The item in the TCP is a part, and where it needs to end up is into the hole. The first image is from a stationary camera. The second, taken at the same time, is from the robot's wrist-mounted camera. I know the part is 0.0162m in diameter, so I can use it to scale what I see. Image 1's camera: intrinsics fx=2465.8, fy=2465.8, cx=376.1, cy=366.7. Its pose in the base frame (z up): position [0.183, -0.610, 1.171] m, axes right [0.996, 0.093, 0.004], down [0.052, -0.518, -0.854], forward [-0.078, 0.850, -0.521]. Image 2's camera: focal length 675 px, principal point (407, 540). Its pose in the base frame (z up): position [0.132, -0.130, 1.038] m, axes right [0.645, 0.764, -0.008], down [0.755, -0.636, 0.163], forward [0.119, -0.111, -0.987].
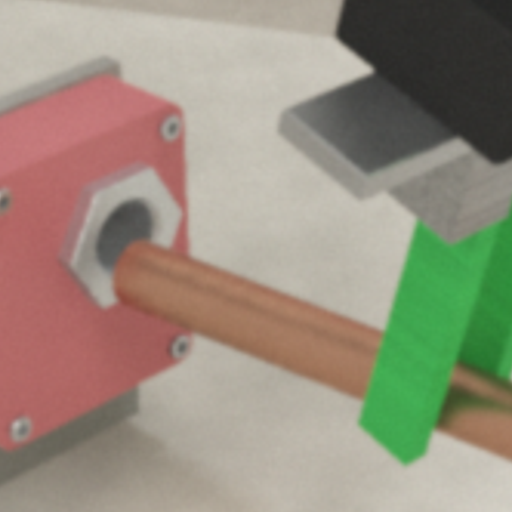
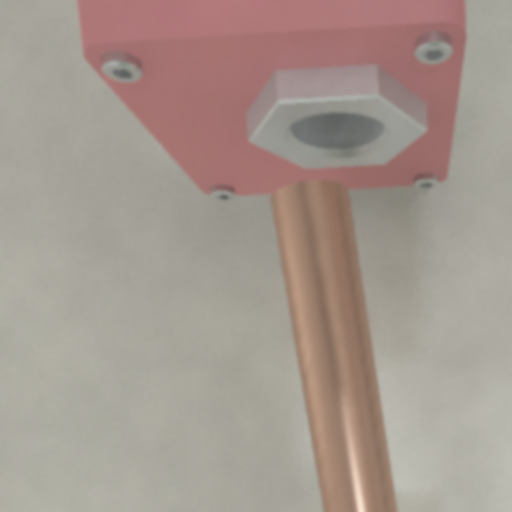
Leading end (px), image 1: (135, 272)
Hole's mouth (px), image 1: (128, 239)
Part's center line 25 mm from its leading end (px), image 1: (218, 305)
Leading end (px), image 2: (309, 195)
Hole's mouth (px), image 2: (337, 137)
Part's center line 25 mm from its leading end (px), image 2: (330, 321)
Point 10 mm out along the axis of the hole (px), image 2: (341, 191)
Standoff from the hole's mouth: 10 mm
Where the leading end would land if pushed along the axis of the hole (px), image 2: (306, 144)
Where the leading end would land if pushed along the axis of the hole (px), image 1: (108, 258)
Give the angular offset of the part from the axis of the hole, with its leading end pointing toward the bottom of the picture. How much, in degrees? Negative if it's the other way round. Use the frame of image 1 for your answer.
+4
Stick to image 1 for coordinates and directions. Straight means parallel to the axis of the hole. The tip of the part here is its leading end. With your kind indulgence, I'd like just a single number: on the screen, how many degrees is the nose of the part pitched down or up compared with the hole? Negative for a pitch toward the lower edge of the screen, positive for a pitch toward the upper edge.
-4°
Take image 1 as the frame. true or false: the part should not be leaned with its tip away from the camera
false
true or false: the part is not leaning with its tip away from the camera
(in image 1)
true
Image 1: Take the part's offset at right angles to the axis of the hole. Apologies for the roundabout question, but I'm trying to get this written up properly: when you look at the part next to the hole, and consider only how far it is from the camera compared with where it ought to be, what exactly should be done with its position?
Move it farther from the camera
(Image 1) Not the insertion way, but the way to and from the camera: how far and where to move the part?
4 mm farther from the camera
